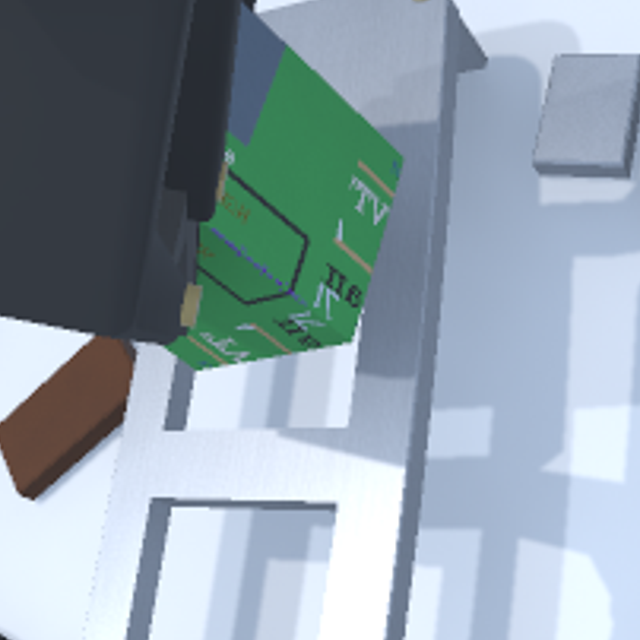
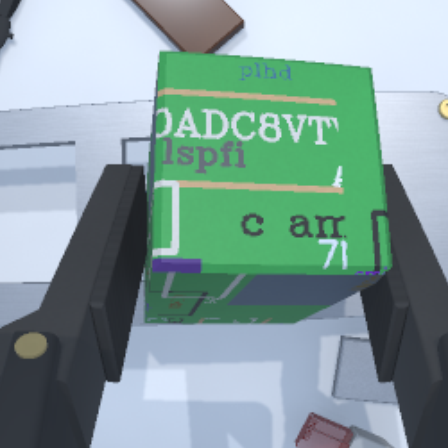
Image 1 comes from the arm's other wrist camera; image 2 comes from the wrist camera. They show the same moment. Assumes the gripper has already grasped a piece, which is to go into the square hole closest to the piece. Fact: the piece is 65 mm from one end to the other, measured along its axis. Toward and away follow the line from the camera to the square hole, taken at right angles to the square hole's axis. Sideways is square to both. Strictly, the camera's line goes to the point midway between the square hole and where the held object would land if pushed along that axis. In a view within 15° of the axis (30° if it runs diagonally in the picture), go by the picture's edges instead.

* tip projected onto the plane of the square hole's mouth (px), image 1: (327, 290)
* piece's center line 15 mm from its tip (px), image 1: (246, 222)
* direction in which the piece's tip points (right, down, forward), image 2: [-0.18, 0.31, 0.93]

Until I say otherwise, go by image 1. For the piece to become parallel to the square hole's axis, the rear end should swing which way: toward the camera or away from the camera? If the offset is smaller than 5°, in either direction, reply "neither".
toward
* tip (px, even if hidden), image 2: (218, 251)

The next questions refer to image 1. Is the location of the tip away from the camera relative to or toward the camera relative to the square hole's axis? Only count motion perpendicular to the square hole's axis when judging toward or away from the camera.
toward

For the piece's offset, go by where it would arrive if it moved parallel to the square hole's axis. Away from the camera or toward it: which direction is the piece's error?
Toward the camera.
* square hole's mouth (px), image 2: (194, 207)
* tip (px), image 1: (303, 270)
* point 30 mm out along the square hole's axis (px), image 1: (175, 261)
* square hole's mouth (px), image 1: (266, 327)
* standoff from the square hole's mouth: 9.1 mm
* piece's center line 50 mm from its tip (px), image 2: (256, 187)
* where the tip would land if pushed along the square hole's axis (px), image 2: (220, 250)
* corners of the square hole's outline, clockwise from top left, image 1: (197, 243), (372, 220), (348, 426), (163, 430)
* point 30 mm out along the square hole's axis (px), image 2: (183, 200)
